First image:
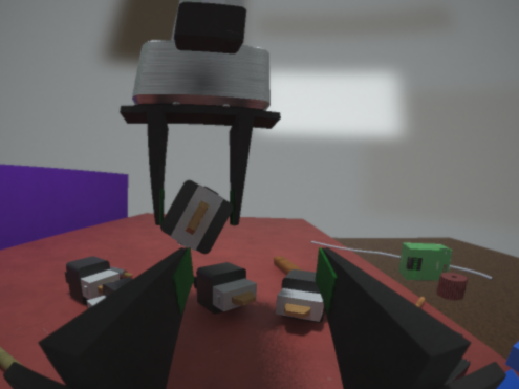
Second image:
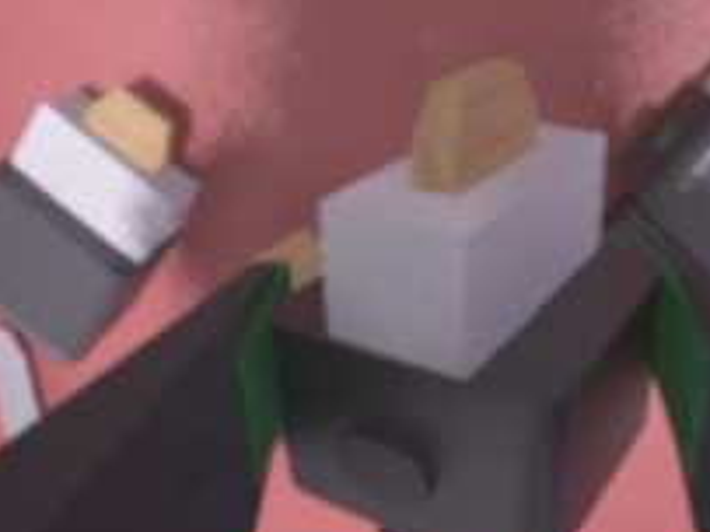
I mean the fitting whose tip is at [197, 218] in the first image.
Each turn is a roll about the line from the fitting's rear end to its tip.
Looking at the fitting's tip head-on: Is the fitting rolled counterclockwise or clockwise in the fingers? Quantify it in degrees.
29° clockwise
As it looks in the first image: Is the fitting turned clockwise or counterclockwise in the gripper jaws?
Clockwise
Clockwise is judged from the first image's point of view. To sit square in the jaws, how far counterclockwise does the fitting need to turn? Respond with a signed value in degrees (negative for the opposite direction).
29
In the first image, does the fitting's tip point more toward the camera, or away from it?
Toward
